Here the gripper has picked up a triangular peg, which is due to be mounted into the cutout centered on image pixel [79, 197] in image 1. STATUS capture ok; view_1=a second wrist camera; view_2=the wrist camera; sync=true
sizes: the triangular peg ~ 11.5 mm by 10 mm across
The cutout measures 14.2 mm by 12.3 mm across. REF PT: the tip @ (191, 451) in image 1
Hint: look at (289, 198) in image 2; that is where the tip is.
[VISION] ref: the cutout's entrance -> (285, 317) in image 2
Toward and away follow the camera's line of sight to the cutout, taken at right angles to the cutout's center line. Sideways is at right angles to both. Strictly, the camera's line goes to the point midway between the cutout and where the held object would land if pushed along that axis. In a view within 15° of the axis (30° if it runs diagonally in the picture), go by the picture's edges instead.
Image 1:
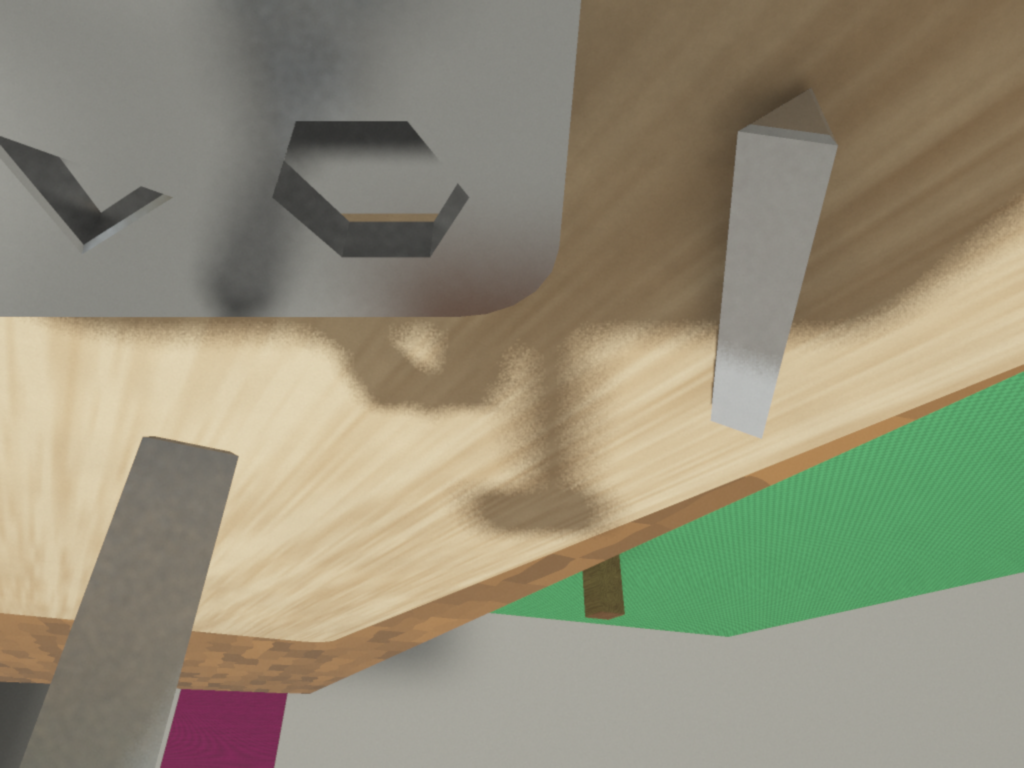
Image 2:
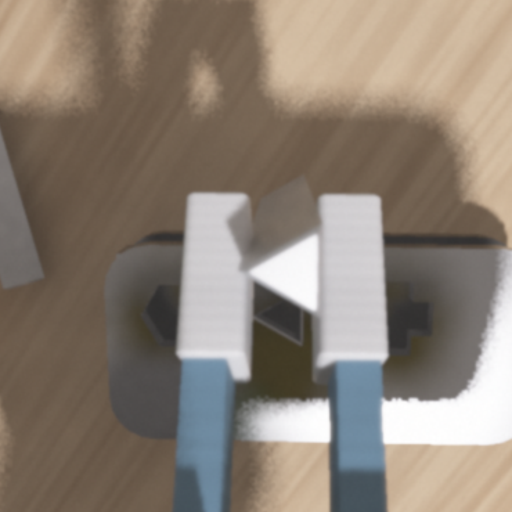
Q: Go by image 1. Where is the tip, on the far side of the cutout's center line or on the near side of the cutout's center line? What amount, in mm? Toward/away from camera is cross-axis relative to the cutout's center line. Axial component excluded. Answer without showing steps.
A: far side, 26.7 mm
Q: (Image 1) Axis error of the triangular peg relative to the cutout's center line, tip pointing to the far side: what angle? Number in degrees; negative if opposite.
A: 0
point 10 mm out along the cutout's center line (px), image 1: (36, 272)
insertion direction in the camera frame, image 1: [0.00, -0.84, 0.54]
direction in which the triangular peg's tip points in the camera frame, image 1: [0.00, -0.84, 0.54]
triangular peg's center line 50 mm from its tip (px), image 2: (291, 232)
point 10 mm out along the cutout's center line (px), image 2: (285, 329)
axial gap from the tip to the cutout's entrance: 12.0 mm
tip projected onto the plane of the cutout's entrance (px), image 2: (288, 193)
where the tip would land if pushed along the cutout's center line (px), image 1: (214, 376)
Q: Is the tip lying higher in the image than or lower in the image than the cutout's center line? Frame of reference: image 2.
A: higher
